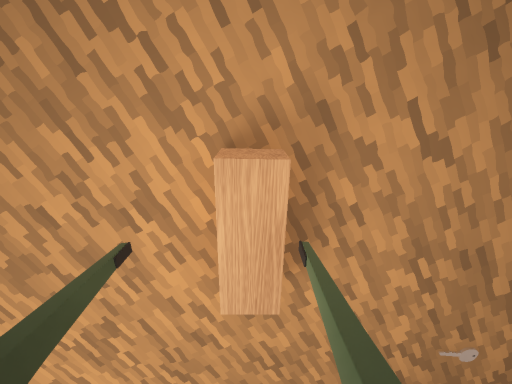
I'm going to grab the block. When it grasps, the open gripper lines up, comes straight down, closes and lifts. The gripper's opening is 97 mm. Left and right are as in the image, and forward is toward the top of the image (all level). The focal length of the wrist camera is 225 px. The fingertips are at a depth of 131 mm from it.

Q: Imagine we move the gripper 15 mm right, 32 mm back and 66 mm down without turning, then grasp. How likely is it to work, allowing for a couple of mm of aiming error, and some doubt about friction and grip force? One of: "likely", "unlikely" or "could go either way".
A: likely
